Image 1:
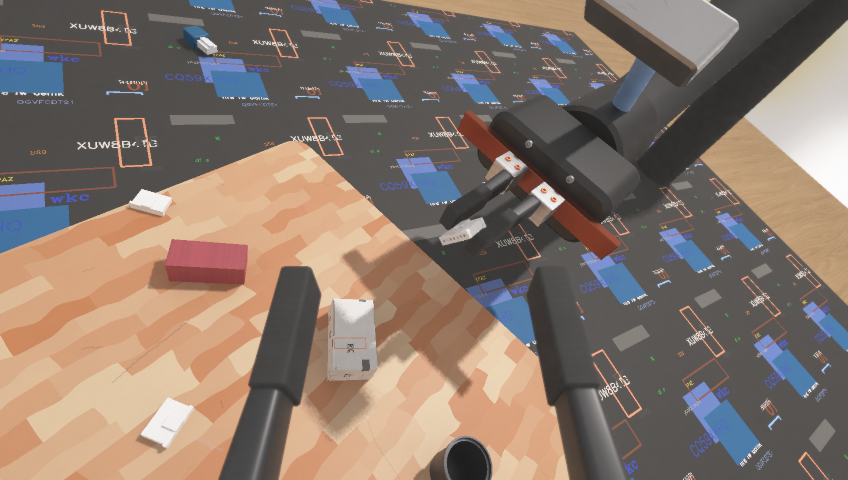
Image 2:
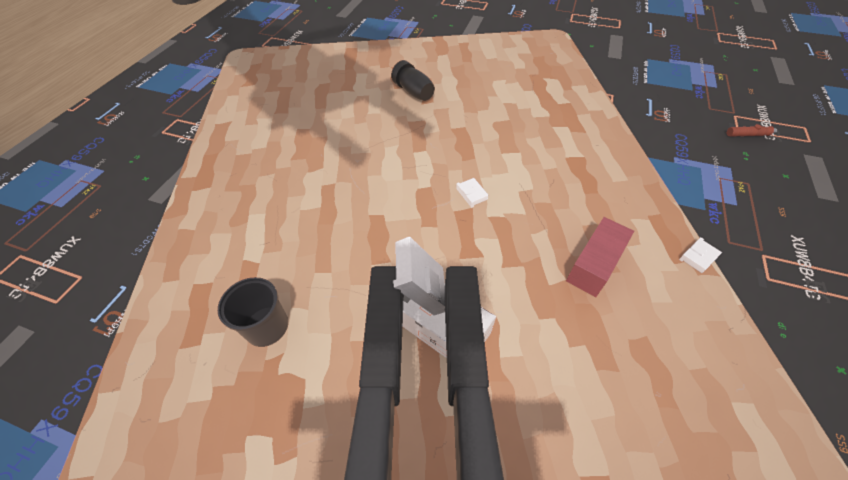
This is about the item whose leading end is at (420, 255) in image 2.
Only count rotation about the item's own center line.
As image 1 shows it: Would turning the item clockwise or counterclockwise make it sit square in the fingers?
Counterclockwise

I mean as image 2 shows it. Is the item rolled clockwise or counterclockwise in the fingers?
Counterclockwise

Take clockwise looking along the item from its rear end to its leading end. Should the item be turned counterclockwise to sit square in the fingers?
No

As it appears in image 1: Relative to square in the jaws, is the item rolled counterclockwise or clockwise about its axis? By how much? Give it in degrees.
Clockwise, 30 degrees
